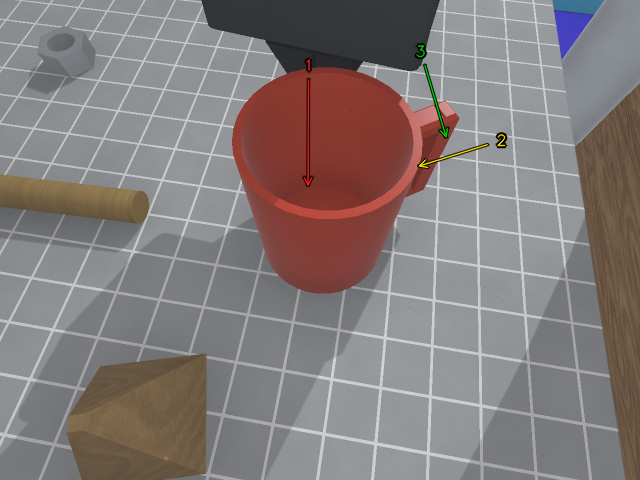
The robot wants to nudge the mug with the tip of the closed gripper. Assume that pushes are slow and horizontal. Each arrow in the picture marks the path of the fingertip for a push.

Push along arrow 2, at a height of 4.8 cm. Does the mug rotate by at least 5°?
No.
